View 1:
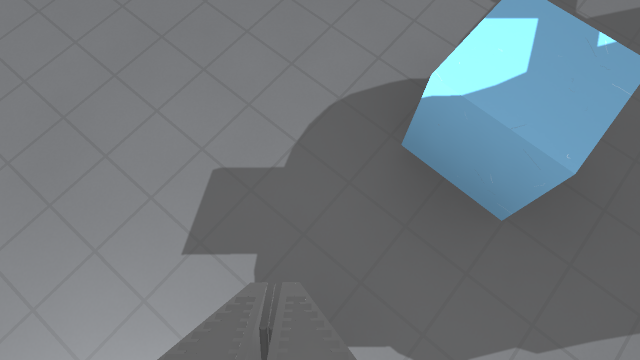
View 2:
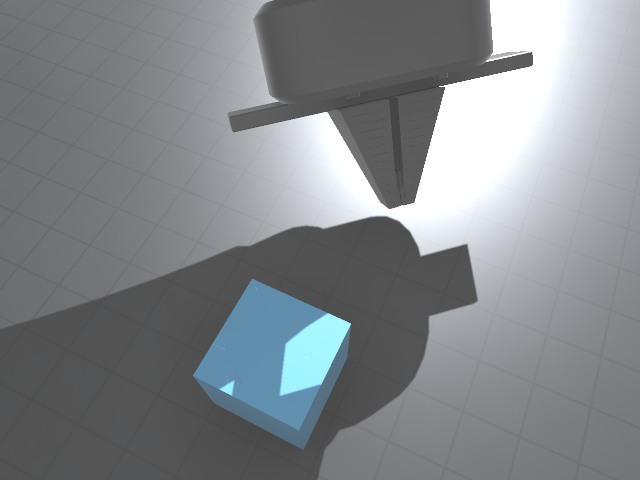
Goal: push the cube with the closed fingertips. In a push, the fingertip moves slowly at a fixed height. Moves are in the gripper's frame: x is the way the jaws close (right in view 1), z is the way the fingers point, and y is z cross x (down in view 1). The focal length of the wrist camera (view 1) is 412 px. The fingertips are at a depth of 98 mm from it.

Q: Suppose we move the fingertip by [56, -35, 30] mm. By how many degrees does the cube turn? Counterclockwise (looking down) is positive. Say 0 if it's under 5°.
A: 0
